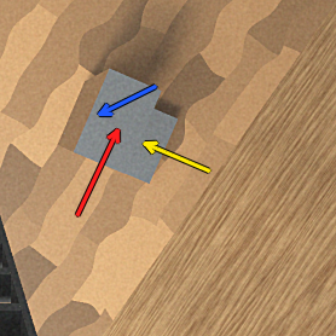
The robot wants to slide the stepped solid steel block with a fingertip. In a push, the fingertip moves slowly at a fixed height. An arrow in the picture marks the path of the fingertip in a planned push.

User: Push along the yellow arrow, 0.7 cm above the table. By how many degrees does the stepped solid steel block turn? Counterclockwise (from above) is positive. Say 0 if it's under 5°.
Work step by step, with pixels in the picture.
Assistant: The push goes from [208, 170] to [145, 143].
In the picture, it goes mostly left.
The center of mass is at [107, 124]. Projected to the push's height, it's at [99, 124].
The push's line passes through the center of mass.
Pushing left, through the center of mass, slides it with almost no turn.
Answer: 0
